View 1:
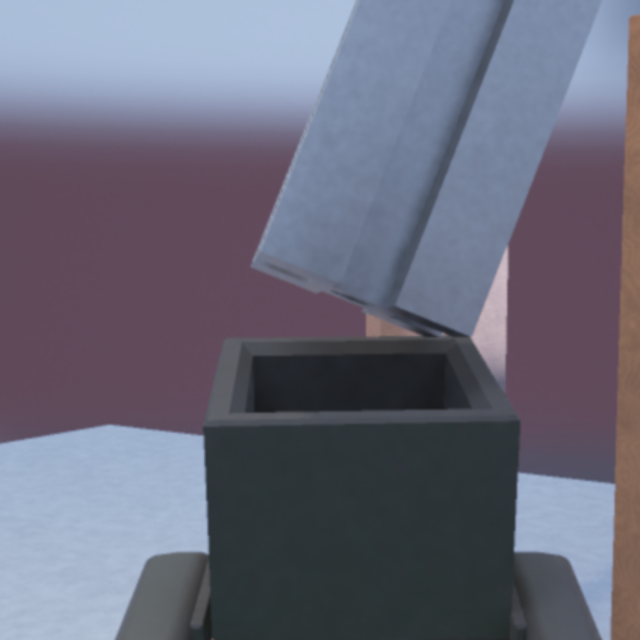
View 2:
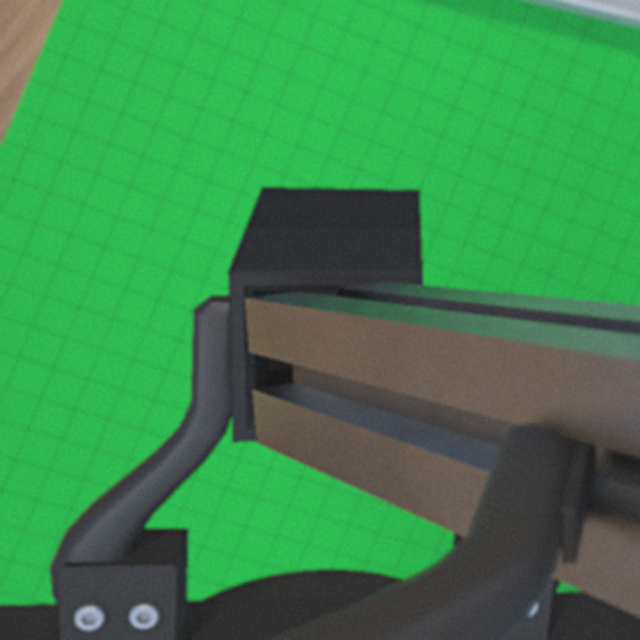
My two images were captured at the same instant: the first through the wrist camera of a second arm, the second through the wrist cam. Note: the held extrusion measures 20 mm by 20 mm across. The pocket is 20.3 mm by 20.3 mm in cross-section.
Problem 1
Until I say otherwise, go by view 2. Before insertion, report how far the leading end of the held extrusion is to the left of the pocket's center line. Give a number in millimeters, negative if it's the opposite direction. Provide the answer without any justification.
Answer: 0.4
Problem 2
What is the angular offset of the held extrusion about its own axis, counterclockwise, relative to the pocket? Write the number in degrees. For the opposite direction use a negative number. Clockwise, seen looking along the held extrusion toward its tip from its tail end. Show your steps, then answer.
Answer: Across its tip, its midline runs from (318, 289) to (329, 429)
Matched to the pocket, that would run from (320, 289) to (327, 430)
So it's rolled about 2° counterclockwise
Final answer: 2
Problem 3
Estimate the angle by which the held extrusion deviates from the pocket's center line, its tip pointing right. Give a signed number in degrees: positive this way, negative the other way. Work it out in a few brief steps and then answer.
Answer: Tip at (323, 359)
50 mm back along its center line: (480, 398)
If it were straight, that would be at (294, 548)
The difference has a component of 162.6 px right
At about 9.63 px/mm, that's 162.6 / 9.63 = 16.9 mm
Its tail end leans asin(16.9 / 50) = 20° that way, so its tip points left
Final answer: -20
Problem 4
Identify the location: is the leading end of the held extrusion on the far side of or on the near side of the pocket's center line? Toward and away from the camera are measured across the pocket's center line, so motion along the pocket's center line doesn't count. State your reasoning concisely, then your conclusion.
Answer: View 2: tip at (323, 359), pocket at (327, 357)
View 1: tip at (352, 298), pocket at (354, 372)
Let g be the gap along the axis, d the offset away from view 2's camera, and s the offset to the right in view 2
s ≈ -0.4 mm
In view 2 it looks 0.3 mm out along the axis: 0.39 g + 0.92 d = 0.3
In view 1 it looks 7.0 mm out along the axis: 0.96 g - 0.29 d - 0.02 s = 7.0
Solving: g = 6.5 mm, d = -2.4 mm
Final answer: Near side
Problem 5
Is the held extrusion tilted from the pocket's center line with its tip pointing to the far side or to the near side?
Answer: Far side
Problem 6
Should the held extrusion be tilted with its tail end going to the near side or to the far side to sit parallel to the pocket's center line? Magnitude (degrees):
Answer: 20 degrees to the far side
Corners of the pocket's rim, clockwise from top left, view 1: (252, 345), (445, 342), (477, 404), (243, 408)
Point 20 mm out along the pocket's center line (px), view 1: (354, 160)
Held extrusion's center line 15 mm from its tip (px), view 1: (408, 154)
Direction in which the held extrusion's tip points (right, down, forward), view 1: [-0.36, 0.93, -0.03]
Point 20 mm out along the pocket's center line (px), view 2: (318, 417)
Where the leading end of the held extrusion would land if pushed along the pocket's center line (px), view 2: (326, 342)
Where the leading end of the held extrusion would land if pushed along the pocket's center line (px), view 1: (352, 364)
